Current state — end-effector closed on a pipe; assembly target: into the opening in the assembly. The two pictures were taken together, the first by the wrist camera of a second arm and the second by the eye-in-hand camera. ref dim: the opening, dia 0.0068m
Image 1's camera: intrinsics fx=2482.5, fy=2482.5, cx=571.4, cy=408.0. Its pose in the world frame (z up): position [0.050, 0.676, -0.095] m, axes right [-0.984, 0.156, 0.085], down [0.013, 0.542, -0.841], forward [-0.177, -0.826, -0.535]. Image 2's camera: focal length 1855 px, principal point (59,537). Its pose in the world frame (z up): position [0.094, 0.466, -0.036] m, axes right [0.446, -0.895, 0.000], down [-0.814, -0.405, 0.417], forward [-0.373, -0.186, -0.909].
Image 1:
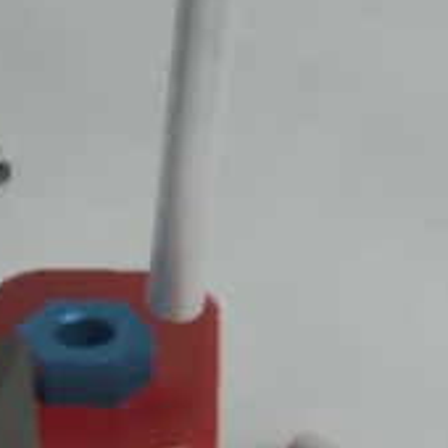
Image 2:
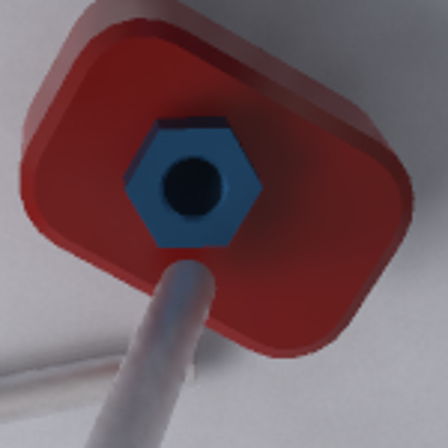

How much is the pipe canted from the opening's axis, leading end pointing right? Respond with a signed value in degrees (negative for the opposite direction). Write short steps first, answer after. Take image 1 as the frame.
Leading end at (174,303)
30 mm back along its center line: (198,89)
If it were straight, that would be at (174,66)
The difference has a component of 22.4 px right
At about 9.32 px/mm, that's 22.4 / 9.32 = 2.4 mm
Its tail end leans asin(2.4 / 30) = 5° that way, so its leading end points left
Final answer: -5
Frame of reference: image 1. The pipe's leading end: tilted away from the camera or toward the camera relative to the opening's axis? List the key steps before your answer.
If it were straight, the pipe would be seen about 60° from end-on
It's seen about 51° from end-on
Its tail end leans 60 - 51 = 9° toward the camera, so its leading end points away from the camera
Final answer: Away
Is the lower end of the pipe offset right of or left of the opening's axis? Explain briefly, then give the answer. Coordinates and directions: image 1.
Leading end at (174,303), opening at (84,330)
Gap along the axis ≈ 0.7 mm
Pushed straight in, it lands at (174,308)
Its miss has a component of 90.8 px right
Scale that way ≈ 8.86 px/mm
Offset = 90.8 / 8.86 = 10.2 mm
Final answer: Right
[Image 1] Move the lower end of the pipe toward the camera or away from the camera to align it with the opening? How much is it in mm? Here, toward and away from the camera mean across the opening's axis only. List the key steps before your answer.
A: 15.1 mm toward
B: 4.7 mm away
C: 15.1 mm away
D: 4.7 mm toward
Image 1: leading end at (174,303), opening at (84,330)
Image 2: leading end at (187,287), opening at (193,188)
Let g be the gap along the axis, d the offset away from image 1's camera, and s the offset to the right in image 1
s ≈ 10.3 mm
In image 1 it looks 2.9 mm out along the axis: 0.86 g + 0.52 d - 0.01 s = 2.9
In image 2 it looks -3.6 mm across the axis (right is positive): 0.73 d - 0.68 s = -3.6
Solving: g = 0.7 mm, d = 4.7 mm
Final answer: D
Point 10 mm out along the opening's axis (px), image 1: (82,253)
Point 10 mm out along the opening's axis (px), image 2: (199,211)
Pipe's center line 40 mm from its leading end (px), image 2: (138,407)
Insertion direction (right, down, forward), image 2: [0.00, -0.42, 0.91]
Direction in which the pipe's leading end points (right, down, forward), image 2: [0.18, -0.41, 0.89]
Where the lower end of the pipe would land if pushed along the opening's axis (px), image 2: (187,285)
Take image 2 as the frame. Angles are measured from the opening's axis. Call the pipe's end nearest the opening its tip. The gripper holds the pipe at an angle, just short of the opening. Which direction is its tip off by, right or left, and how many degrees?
Right, 10 degrees
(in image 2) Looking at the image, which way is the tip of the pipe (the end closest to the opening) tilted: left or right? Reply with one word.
right
